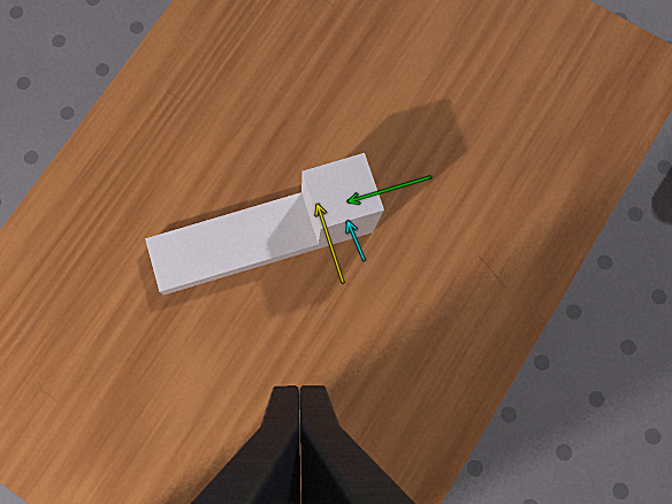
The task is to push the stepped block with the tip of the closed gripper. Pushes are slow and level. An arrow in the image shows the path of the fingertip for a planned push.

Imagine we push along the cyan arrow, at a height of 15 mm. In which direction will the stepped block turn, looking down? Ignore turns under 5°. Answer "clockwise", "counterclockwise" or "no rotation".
counterclockwise
